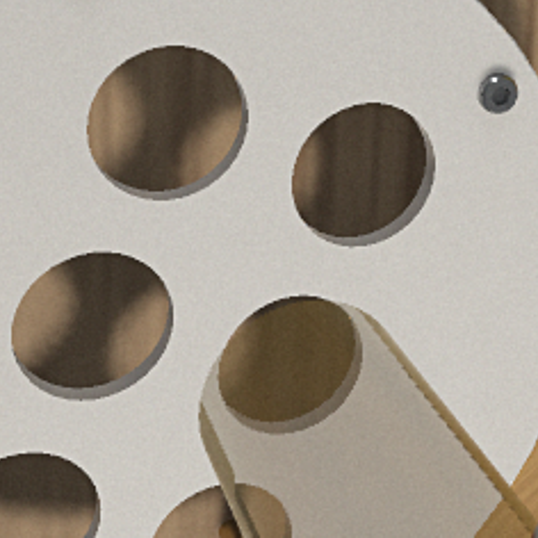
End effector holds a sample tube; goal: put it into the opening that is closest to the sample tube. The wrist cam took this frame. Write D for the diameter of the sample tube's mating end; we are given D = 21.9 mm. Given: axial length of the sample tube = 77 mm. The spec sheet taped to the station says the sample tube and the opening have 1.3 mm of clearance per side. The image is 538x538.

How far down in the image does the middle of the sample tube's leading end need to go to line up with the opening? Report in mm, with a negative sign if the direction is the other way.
-4

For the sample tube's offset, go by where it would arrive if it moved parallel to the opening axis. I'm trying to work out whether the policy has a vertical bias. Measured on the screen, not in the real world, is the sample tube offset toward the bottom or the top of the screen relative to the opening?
Bottom

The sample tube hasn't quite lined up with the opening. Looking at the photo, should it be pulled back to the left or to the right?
It should be pulled back to the right.

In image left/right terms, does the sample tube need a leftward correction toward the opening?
No
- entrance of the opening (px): (169, 123)
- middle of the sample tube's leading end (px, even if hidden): (301, 395)
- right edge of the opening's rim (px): (248, 113)
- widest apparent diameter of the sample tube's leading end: 195 px
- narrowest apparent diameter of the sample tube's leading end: 162 px
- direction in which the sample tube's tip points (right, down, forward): [-0.36, -0.20, 0.91]
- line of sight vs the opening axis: 22°
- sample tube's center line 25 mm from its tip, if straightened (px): (384, 534)
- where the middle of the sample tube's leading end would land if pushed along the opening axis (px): (155, 152)
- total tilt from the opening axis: 2°
